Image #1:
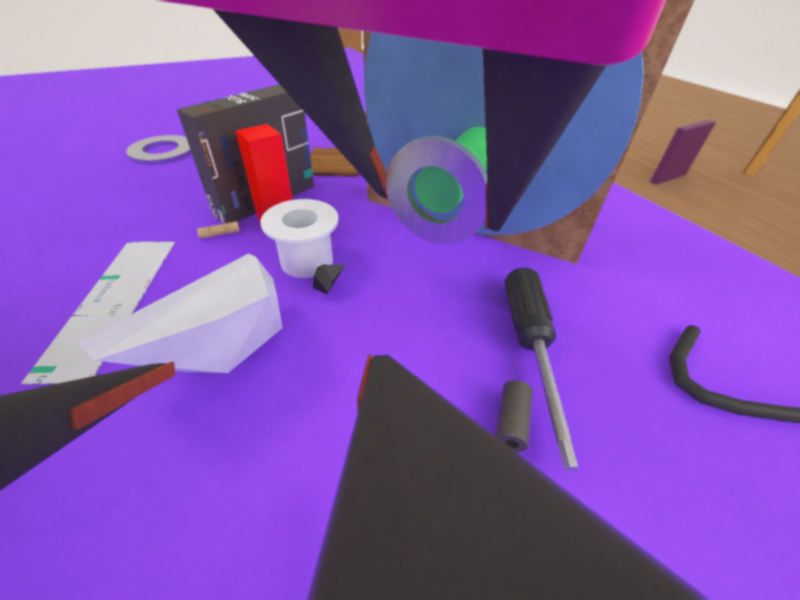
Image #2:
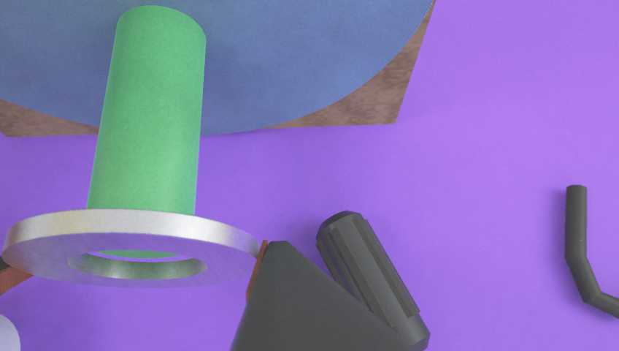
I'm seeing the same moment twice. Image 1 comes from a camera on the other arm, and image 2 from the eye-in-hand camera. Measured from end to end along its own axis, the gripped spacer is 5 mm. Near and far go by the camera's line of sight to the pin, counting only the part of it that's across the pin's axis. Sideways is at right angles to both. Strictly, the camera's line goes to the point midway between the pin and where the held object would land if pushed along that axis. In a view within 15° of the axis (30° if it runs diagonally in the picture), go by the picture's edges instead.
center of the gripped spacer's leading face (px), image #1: [438, 192]
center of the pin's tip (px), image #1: [436, 190]
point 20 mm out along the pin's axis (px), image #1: [419, 208]
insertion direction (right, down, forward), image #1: [0.47, -0.60, 0.65]
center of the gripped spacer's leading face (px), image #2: [142, 247]
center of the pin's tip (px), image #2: [138, 245]
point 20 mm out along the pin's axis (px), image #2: [127, 337]
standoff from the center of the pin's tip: 0.2 mm
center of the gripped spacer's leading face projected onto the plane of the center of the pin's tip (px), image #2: [143, 246]
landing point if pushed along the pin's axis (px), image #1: [438, 192]
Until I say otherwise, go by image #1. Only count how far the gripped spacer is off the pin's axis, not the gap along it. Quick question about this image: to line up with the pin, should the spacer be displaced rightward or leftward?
It should be displaced leftward.
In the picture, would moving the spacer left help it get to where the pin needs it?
Yes
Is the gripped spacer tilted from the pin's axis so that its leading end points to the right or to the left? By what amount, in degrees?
0°
